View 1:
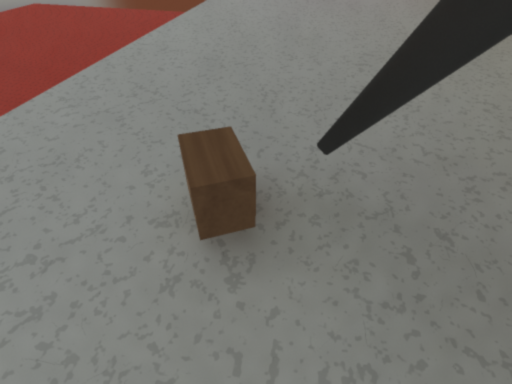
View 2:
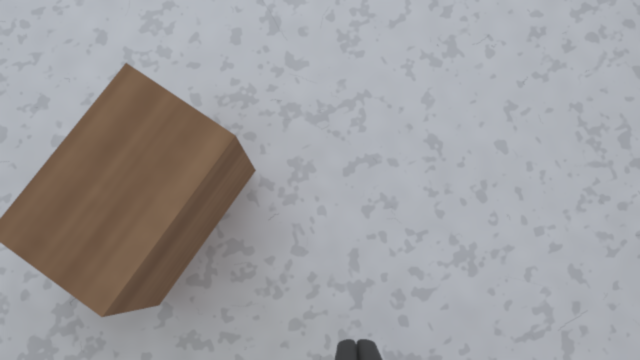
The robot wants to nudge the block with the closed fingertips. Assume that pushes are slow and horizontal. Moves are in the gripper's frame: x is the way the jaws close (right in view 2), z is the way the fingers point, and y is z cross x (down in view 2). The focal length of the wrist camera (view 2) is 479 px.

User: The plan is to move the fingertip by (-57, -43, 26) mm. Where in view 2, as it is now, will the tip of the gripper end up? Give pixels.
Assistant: (139, 158)

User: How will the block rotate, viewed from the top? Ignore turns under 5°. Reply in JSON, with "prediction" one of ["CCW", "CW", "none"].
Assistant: {"prediction": "CCW"}
